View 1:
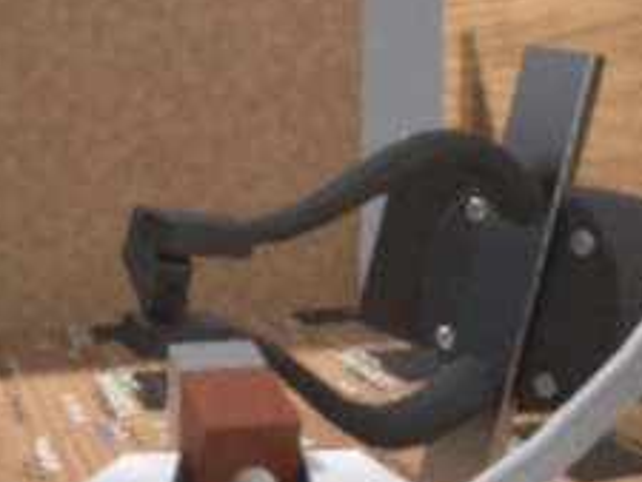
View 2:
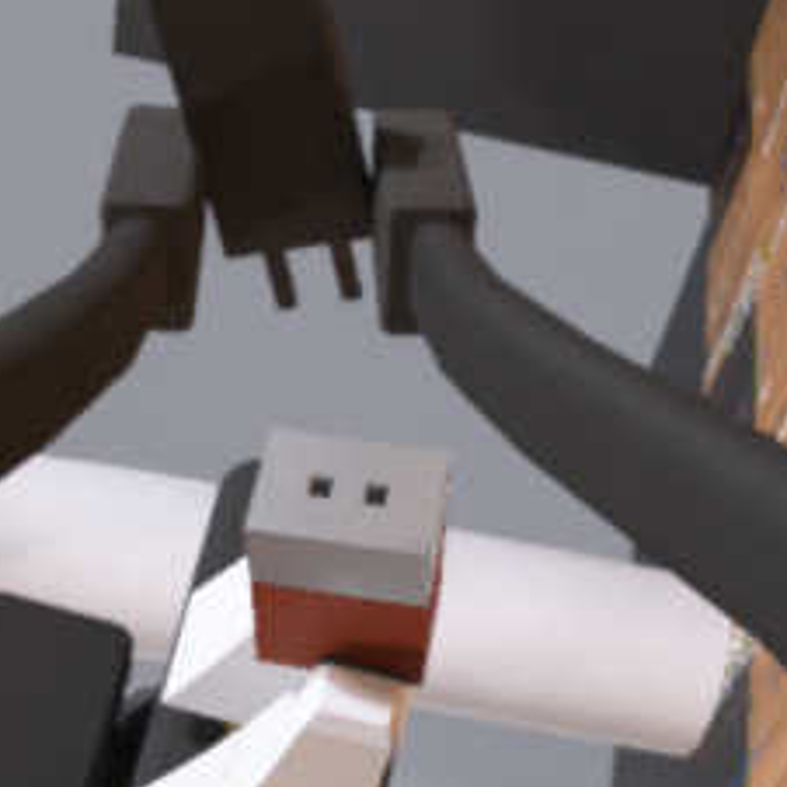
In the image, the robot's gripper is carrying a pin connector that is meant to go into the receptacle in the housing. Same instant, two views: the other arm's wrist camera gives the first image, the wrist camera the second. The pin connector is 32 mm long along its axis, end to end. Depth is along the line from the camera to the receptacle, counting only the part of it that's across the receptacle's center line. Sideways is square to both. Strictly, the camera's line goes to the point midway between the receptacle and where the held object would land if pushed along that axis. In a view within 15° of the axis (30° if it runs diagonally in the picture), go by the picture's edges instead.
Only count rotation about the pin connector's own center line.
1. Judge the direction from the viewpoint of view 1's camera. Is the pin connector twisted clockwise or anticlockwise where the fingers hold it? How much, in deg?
anticlockwise, 1°
